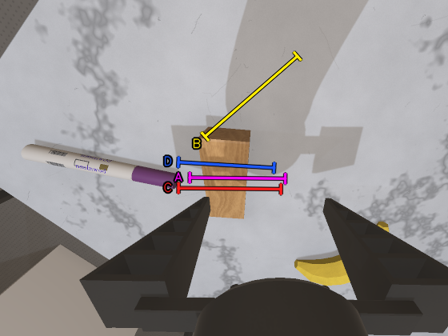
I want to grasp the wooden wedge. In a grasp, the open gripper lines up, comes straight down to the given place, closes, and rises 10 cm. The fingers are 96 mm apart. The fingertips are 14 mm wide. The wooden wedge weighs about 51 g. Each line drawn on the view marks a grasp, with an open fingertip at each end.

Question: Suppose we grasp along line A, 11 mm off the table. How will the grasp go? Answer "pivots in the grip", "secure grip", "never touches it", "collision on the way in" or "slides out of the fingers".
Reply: secure grip
